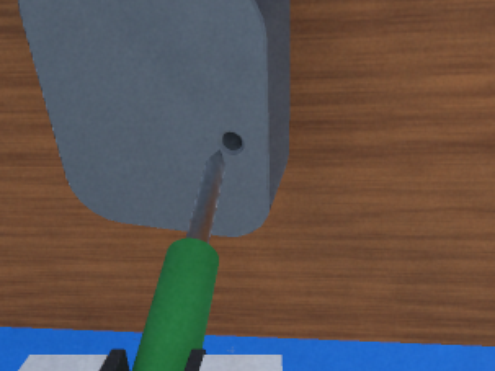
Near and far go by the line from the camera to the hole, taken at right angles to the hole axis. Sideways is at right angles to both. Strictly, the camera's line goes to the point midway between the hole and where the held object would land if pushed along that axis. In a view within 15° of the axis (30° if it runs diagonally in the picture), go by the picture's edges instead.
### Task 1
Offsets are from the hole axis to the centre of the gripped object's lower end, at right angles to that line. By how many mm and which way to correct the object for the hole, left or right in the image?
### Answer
1 mm right
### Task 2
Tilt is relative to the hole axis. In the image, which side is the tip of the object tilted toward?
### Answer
Left
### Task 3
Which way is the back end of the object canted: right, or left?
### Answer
It's canted right.
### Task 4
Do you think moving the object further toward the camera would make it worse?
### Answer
Yes
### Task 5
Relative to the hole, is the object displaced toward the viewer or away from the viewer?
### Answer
Toward the viewer
